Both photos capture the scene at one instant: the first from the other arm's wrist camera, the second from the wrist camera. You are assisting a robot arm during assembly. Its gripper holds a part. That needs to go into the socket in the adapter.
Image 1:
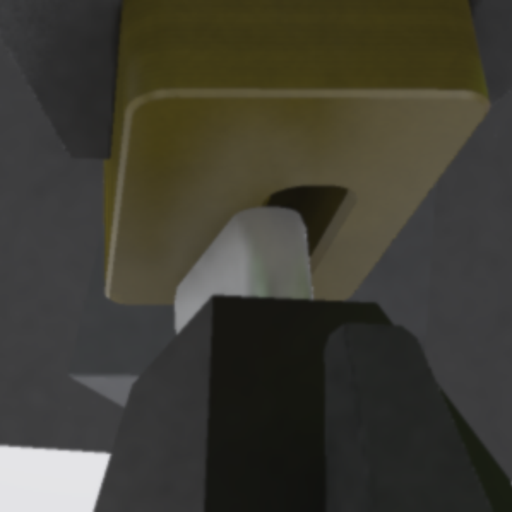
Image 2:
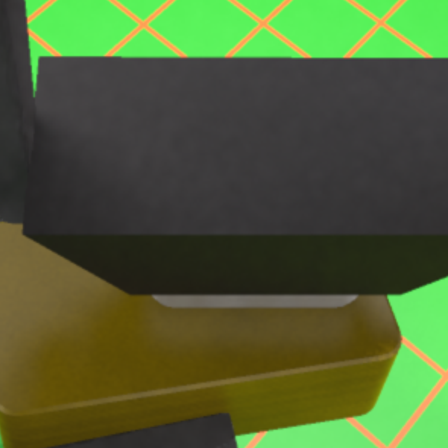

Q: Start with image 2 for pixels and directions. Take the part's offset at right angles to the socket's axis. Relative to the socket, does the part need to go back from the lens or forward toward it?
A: Back from the lens, 4.1 mm.
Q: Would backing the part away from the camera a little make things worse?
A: No
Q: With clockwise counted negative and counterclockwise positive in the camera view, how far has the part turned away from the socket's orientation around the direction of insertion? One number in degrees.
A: -9.3°
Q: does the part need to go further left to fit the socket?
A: yes
